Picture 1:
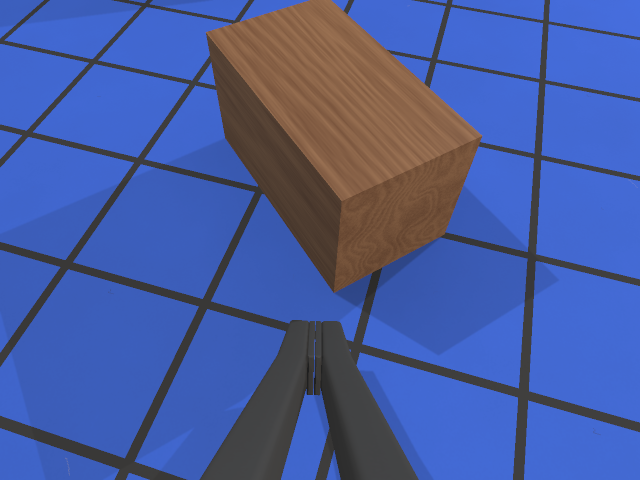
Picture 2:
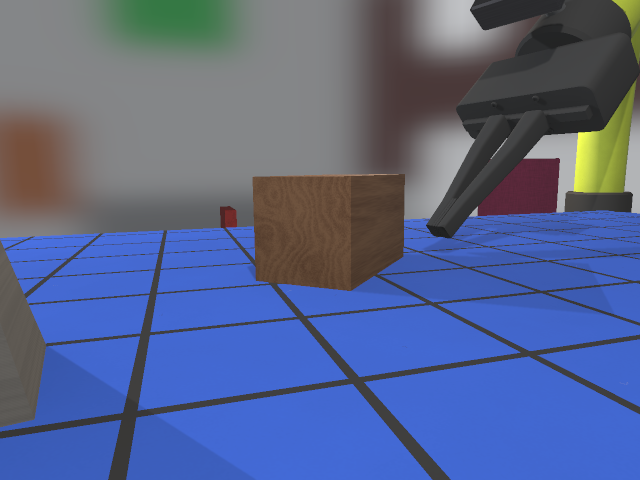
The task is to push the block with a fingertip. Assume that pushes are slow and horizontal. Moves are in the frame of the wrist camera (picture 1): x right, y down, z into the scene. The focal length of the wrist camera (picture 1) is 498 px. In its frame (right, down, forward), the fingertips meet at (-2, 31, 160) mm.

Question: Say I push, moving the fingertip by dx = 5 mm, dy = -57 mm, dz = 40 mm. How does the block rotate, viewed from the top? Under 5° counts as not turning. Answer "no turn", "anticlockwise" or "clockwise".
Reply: anticlockwise
